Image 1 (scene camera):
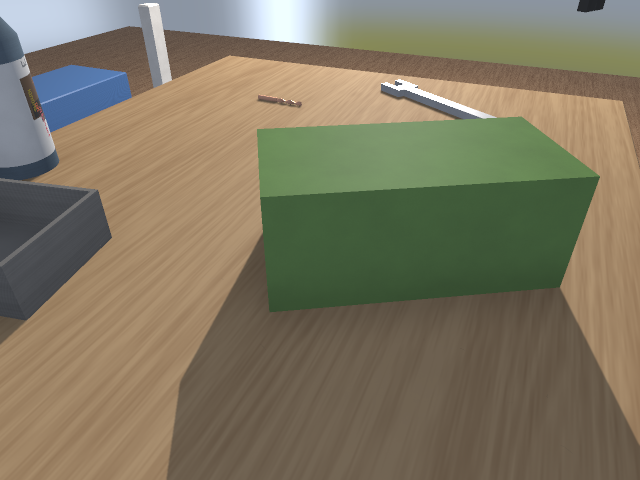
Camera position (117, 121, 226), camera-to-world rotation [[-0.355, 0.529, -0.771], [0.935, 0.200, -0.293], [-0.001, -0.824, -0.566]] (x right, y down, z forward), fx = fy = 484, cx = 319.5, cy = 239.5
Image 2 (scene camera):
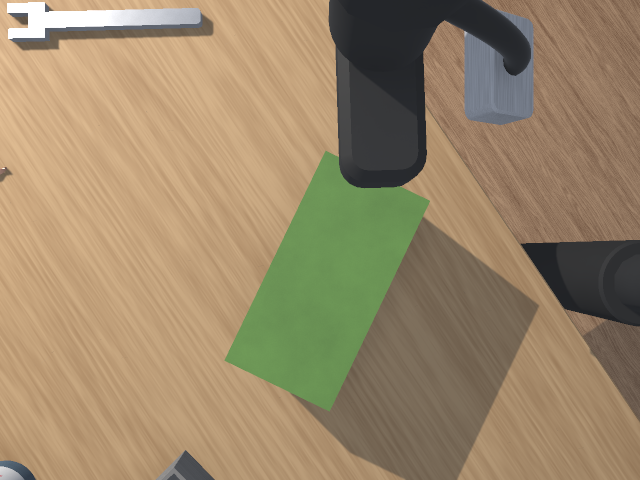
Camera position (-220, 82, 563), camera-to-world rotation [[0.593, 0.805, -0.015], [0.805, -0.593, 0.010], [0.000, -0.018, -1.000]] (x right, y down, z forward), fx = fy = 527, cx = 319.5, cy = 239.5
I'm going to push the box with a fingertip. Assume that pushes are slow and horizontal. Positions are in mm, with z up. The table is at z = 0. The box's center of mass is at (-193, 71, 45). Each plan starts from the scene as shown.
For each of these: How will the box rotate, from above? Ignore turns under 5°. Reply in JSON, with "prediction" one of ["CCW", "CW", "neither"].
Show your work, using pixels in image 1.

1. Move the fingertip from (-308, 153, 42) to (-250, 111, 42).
Center of mass: (405, 206)
Path: (526, 163) to (470, 184)
The line of the push goes through the center of mass.
That leaves almost no lever to turn it.
Answer: {"prediction": "neither"}

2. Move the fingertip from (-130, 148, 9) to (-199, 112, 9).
Center of mass: (405, 206)
Path: (499, 325) to (456, 253)
Looking along the push, its line passes 39 mm right of the center of mass.
Pushing on the right turns it counterclockwise.
Answer: {"prediction": "CCW"}
